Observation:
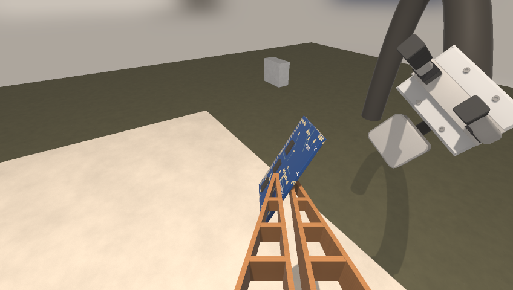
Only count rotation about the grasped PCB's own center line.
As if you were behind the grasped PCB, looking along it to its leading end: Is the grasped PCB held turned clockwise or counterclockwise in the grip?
clockwise
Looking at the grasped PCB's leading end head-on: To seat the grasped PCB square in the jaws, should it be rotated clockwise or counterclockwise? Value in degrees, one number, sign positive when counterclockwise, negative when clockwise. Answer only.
-30
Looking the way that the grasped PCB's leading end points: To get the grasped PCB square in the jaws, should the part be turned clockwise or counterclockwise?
counterclockwise
